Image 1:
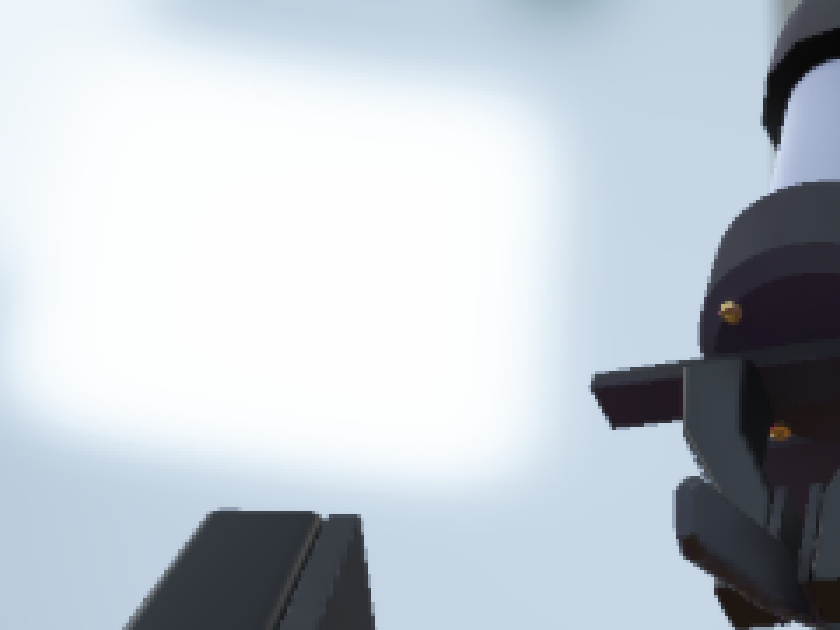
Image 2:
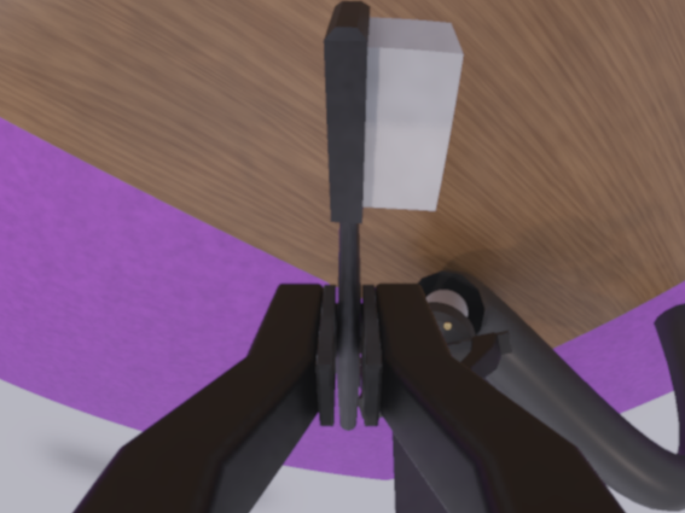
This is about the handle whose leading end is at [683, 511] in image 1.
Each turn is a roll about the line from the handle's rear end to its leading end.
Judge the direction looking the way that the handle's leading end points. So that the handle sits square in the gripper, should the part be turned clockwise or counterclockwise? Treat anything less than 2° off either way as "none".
Counterclockwise
